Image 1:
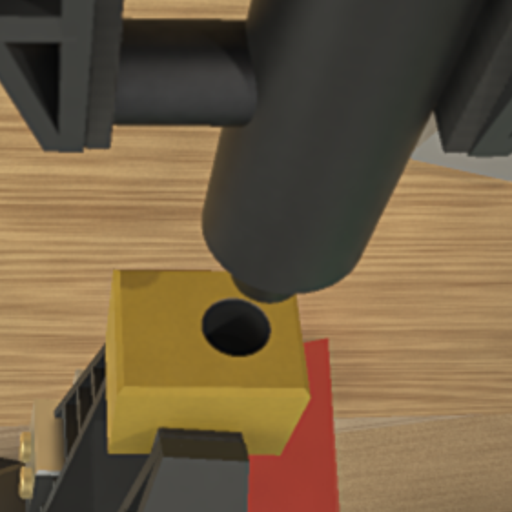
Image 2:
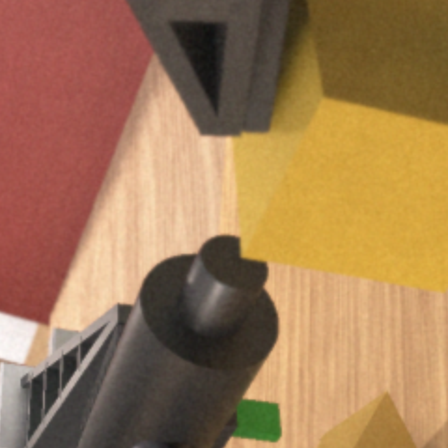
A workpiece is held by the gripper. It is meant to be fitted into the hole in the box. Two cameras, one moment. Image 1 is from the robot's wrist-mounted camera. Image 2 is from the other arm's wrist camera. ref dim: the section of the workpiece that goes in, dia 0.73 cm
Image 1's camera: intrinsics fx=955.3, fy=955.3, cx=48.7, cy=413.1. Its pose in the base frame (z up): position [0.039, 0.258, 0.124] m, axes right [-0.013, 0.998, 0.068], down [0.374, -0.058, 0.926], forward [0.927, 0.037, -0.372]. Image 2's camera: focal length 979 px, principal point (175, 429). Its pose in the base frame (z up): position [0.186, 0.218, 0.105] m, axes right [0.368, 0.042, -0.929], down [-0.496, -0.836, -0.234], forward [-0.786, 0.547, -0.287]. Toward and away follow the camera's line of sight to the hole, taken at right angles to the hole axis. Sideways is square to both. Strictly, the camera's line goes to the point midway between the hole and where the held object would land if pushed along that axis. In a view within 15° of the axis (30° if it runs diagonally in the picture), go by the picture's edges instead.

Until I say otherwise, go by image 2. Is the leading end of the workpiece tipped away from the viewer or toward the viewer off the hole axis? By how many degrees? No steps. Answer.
0 degrees
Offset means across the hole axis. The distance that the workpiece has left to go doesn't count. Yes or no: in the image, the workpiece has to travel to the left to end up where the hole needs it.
No
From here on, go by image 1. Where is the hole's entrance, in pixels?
(236, 327)
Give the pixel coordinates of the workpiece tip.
(265, 274)
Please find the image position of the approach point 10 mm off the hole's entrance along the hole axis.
(253, 275)
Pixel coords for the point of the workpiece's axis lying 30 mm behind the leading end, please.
(352, 29)
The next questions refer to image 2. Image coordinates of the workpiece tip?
(235, 261)
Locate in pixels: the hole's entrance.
(323, 158)
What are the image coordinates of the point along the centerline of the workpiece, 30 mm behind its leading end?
(154, 422)
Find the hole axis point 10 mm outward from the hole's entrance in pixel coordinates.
(281, 236)
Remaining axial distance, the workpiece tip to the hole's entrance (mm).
14.4 mm
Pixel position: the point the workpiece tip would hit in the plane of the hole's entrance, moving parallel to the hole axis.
(290, 150)
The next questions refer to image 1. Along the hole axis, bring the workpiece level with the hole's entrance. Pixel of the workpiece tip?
(239, 349)
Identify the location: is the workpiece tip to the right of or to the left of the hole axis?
right
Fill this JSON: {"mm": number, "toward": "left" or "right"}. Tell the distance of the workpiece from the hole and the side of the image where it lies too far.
{"mm": 1.2, "toward": "right"}
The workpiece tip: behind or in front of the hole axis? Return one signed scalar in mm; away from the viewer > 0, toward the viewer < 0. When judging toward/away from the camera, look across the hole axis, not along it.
-2.8
